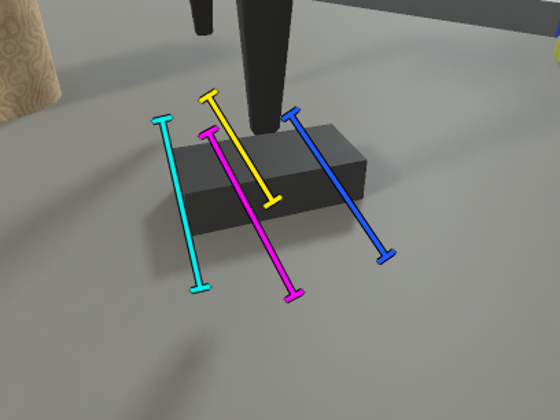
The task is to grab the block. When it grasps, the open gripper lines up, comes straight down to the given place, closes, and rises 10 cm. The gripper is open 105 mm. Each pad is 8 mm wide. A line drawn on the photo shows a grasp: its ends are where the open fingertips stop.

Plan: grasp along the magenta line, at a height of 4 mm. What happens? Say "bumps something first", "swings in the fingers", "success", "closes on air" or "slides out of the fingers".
success
